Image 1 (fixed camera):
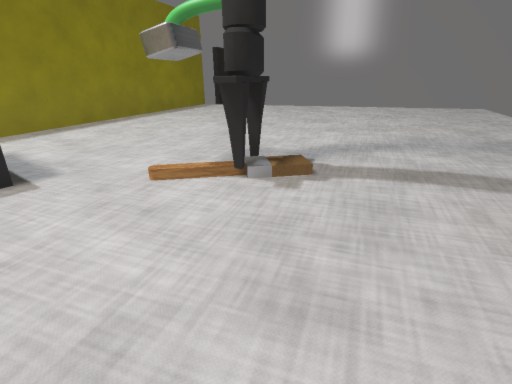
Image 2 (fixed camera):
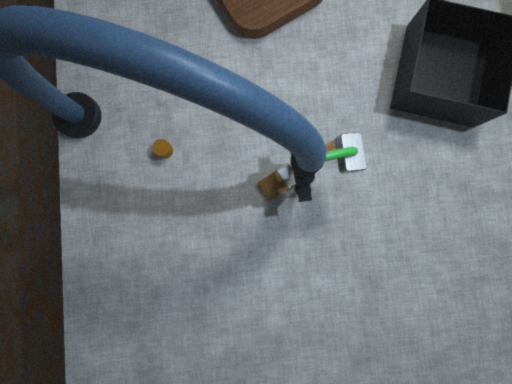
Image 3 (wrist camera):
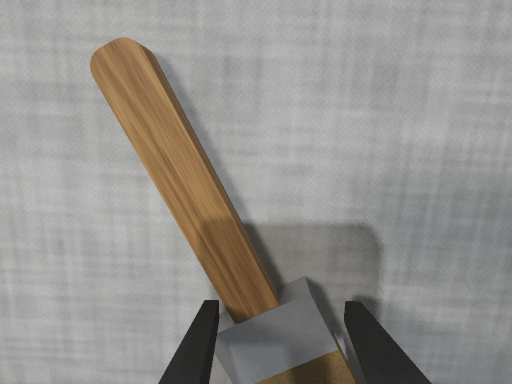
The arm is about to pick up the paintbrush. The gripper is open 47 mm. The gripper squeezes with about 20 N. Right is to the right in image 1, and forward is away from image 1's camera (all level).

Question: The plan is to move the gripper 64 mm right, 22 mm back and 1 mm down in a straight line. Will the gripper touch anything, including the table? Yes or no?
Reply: Yes
